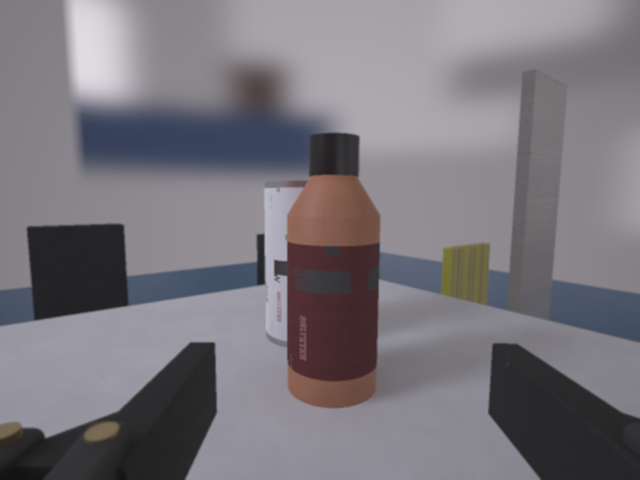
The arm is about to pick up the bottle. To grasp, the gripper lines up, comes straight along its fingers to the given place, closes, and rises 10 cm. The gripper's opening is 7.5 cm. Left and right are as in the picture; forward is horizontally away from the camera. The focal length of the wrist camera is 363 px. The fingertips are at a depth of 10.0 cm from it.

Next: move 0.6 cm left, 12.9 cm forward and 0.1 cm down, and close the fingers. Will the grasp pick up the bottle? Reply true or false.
true

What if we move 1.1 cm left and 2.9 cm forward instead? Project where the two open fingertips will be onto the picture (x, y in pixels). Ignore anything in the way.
(209, 337) and (421, 338)

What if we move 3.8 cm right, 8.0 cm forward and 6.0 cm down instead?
(338, 412) and (484, 413)

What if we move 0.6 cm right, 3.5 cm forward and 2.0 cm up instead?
(259, 279) and (465, 280)
